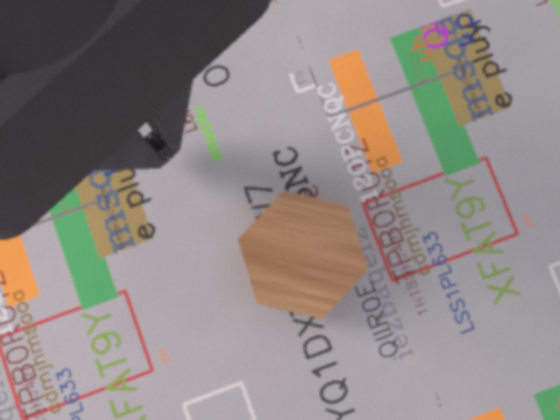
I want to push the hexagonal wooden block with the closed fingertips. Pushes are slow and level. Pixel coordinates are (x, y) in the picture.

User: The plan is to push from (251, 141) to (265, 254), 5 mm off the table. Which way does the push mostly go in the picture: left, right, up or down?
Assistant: down

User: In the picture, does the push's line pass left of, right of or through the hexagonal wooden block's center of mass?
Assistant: Left of it

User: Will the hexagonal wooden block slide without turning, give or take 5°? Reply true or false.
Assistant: false
